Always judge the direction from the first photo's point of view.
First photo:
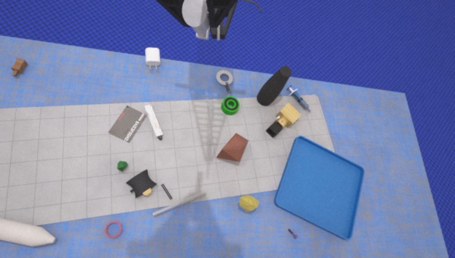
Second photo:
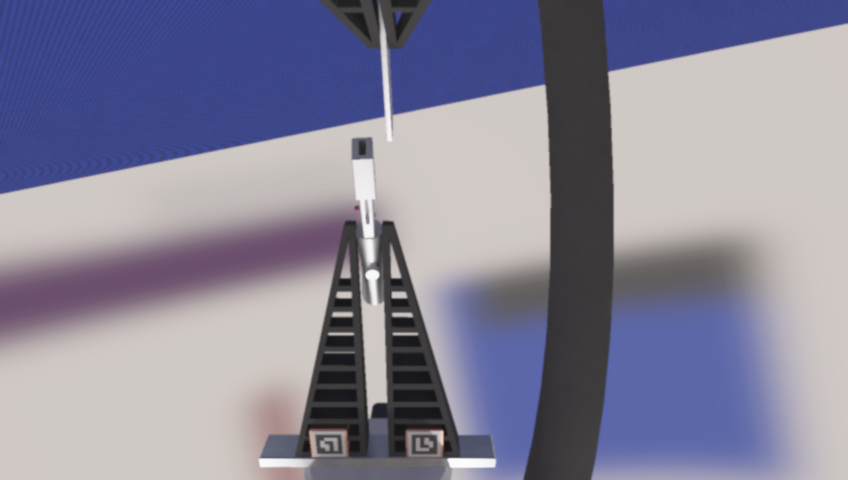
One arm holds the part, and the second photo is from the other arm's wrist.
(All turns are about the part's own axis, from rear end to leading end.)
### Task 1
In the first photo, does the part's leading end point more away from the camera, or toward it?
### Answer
Away
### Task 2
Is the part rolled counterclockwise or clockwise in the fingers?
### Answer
Clockwise
